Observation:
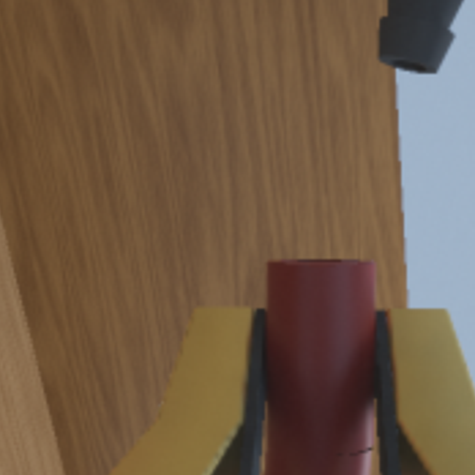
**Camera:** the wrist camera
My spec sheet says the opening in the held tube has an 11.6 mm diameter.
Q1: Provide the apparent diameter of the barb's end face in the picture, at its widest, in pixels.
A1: 61 px

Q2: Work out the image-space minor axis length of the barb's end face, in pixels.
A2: 12 px

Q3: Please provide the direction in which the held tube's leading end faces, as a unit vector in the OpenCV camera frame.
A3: [0.00, -1.00, -0.06]

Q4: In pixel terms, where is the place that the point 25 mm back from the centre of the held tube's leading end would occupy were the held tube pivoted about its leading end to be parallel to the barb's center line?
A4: (280, 424)

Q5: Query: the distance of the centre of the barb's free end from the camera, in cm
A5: 12.5 cm

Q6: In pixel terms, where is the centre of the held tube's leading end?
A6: (320, 261)

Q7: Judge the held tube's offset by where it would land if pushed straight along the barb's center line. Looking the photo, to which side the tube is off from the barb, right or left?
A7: Left

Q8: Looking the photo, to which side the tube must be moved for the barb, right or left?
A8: Right

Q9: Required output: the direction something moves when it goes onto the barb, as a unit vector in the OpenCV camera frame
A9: [0.24, -0.97, -0.08]

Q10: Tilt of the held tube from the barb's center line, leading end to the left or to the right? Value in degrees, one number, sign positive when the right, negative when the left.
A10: -14

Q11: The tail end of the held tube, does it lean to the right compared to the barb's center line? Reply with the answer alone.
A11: Yes

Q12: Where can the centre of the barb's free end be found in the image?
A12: (407, 65)

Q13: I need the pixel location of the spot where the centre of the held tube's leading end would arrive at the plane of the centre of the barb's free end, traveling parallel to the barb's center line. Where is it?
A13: (370, 55)
